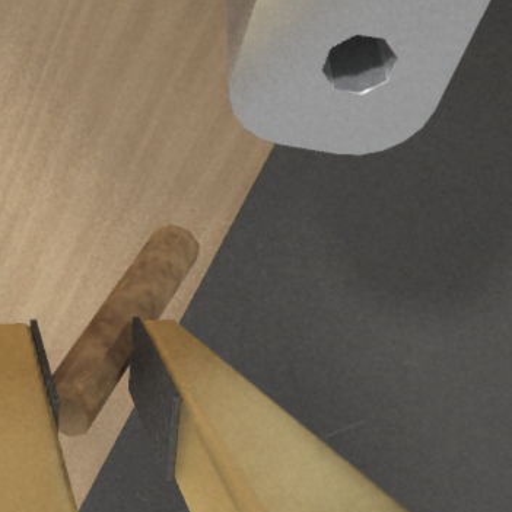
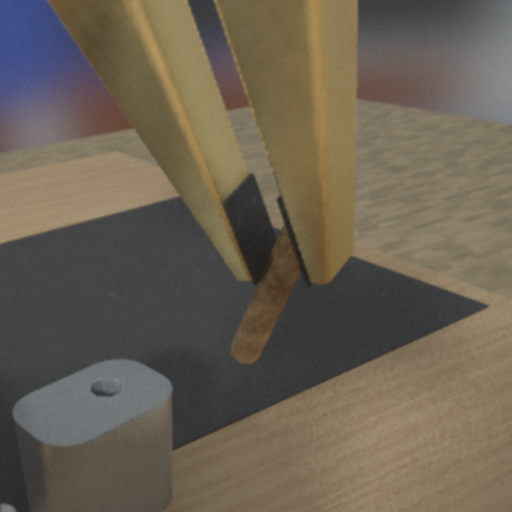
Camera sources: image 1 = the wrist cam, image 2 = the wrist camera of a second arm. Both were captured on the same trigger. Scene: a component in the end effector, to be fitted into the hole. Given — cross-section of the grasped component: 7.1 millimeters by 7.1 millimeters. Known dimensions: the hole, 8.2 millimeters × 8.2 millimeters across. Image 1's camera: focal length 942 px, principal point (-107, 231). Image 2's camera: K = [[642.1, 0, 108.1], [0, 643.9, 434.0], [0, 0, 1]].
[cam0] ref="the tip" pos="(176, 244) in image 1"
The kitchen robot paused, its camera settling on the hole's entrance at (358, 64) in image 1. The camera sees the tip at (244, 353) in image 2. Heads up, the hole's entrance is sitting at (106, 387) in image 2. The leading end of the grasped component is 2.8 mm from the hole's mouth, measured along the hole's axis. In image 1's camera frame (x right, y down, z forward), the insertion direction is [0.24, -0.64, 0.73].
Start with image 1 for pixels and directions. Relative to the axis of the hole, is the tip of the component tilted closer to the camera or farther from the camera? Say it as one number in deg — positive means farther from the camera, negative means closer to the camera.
+6.1
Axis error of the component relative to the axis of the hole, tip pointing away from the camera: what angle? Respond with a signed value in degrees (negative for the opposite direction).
+6.1
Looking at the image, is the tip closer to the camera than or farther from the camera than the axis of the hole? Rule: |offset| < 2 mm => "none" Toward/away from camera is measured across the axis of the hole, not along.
farther
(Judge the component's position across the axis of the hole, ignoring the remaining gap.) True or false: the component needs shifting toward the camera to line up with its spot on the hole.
True
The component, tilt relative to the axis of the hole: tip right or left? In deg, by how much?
18.9° right
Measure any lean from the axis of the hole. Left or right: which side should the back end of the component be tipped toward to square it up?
Right
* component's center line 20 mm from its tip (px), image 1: (123, 323)
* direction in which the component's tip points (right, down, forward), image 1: [0.56, -0.55, 0.62]
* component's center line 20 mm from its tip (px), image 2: (271, 292)
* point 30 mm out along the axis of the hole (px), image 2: (98, 274)
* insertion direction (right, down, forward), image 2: [0.06, 0.80, 0.60]
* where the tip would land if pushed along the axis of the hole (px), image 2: (243, 362)
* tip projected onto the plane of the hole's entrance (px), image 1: (176, 233)
